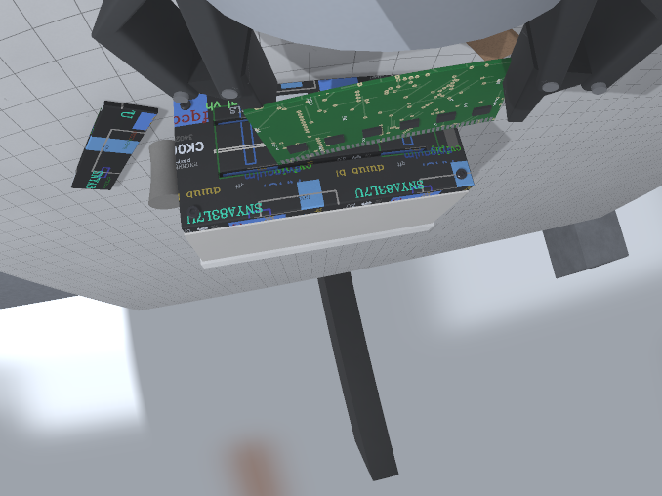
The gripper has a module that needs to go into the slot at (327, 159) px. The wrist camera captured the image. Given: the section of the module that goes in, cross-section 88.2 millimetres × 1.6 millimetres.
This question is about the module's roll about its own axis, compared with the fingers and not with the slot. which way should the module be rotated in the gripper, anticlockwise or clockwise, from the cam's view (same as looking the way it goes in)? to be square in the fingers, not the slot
clockwise
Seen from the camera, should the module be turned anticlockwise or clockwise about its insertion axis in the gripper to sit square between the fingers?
Clockwise
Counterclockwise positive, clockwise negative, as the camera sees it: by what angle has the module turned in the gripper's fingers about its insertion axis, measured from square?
11.3°
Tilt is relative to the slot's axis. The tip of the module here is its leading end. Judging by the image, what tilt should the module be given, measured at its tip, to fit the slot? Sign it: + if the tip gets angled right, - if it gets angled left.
-12.7°
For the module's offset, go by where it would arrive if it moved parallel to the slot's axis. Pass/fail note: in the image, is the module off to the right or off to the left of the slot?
Off to the right
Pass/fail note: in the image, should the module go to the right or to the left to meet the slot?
To the left
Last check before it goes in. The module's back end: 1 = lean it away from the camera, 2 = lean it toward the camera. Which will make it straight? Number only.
1
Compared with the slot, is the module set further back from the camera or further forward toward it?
Further back
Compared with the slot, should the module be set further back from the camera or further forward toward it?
Further forward
